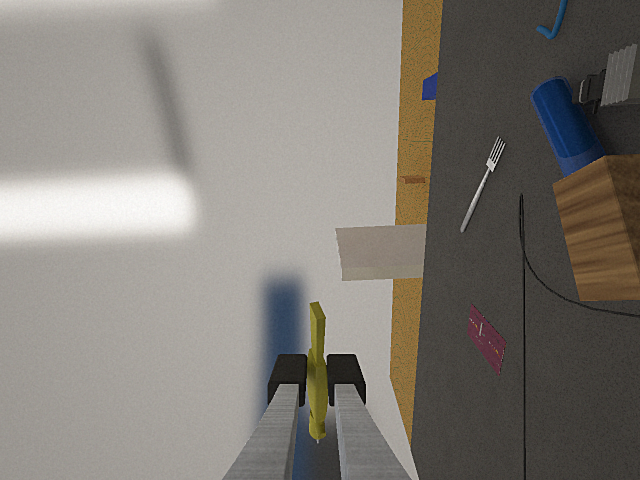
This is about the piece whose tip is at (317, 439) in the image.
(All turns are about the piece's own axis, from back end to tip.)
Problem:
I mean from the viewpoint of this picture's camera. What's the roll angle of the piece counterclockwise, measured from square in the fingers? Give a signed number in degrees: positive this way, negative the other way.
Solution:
18
